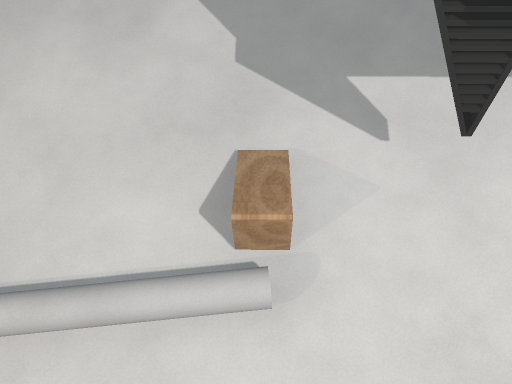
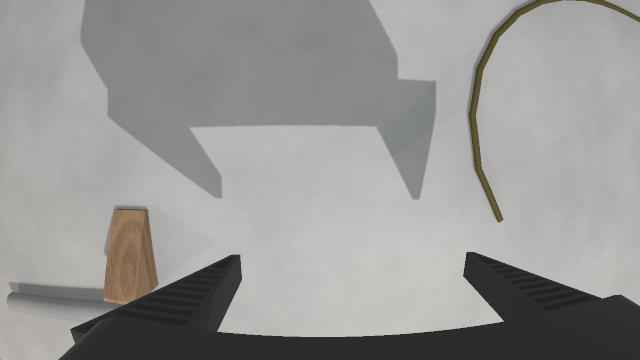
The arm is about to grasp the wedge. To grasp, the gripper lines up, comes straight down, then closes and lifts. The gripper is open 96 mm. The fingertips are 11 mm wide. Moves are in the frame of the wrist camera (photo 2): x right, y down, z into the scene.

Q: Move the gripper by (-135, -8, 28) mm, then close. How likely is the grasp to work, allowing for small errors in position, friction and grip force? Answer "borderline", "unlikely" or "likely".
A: unlikely
